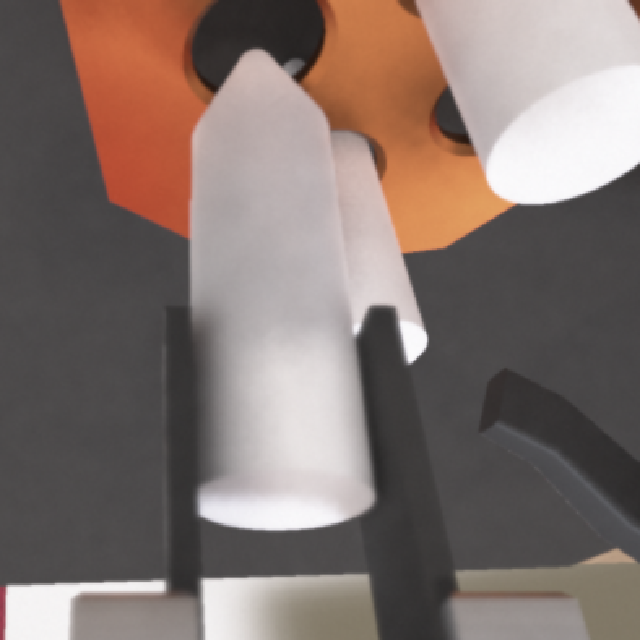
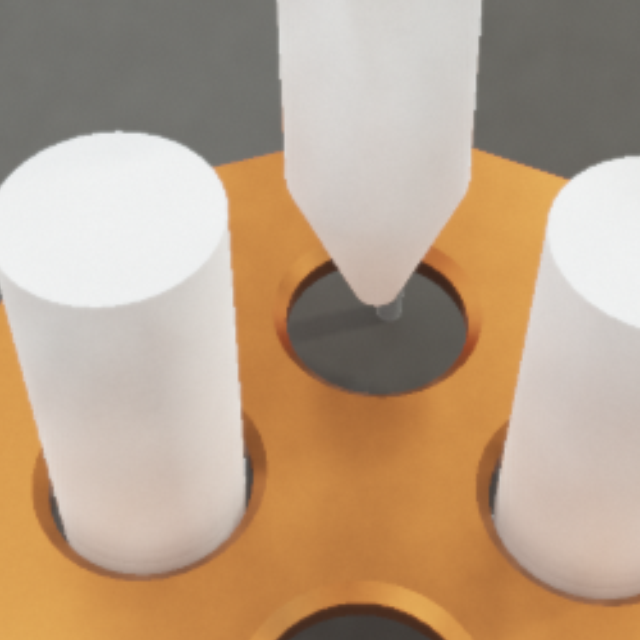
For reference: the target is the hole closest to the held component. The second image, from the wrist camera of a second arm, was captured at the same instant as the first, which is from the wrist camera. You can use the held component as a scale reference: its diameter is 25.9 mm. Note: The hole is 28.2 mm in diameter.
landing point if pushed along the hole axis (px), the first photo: [252, 53]
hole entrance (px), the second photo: [377, 310]
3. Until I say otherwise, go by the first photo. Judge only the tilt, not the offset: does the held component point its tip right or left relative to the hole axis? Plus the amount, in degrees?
6° right
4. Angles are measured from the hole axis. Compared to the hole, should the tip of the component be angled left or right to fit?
Left.
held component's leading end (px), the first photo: [255, 63]
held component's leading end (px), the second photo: [376, 290]
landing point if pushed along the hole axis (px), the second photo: [375, 303]
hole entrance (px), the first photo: [259, 53]
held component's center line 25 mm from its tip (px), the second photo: [377, 162]
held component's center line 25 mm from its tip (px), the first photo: [260, 150]
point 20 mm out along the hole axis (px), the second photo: [382, 222]
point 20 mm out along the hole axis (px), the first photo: [274, 119]
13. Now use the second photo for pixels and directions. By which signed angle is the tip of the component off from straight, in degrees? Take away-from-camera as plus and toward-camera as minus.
-6°
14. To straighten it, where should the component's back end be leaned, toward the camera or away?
It should be leaned toward the camera.
